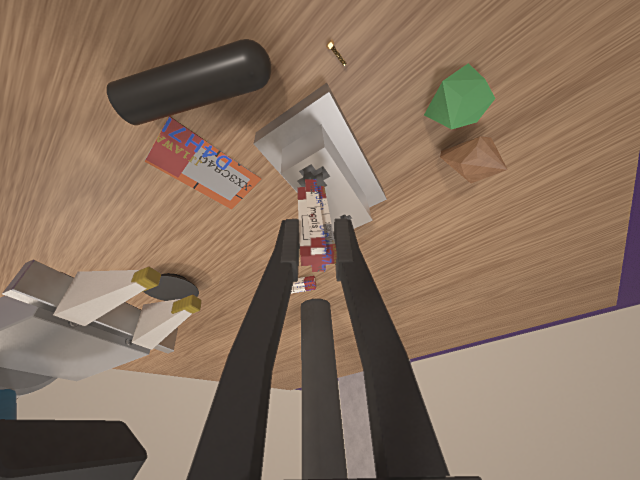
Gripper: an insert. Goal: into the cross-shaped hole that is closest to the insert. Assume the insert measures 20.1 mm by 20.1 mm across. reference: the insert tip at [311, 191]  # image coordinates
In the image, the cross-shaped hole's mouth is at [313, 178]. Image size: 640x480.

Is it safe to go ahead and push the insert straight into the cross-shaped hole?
No. Tilt the insert's back end 5° away from the camera, pivoting on its tip. Turn it 32° counterclockwise, as seen from its back end. Move the insert 2.6 mm right and 6.8 mm towards the camera. Then slide it straight in.
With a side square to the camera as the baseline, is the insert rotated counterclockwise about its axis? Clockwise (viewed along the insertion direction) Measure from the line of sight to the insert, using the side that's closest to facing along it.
No
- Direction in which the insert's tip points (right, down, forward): [-0.09, -0.70, 0.71]
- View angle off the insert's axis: 34°
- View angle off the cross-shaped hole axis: 36°
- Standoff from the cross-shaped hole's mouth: 5.9 mm
